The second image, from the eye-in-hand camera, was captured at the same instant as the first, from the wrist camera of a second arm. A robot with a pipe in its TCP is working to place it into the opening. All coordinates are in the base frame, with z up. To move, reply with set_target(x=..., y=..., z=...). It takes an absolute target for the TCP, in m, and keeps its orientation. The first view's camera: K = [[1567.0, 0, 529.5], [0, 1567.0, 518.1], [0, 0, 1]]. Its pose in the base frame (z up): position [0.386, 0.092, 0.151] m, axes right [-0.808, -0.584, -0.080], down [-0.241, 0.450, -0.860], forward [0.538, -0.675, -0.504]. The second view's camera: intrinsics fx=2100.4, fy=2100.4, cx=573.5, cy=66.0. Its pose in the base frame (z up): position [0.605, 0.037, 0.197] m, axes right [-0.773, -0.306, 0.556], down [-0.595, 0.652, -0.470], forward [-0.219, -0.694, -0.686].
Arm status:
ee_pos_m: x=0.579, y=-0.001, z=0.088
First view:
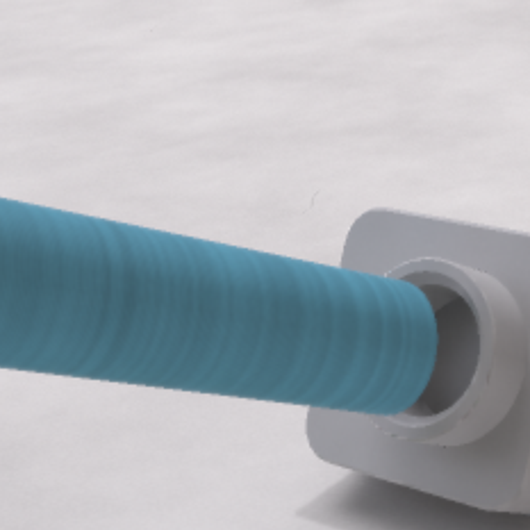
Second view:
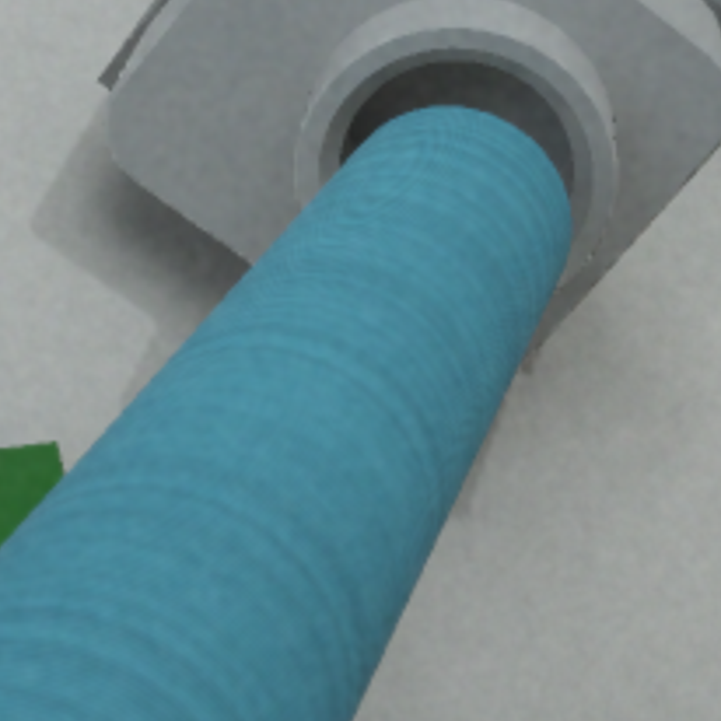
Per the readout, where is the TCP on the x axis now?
0.579
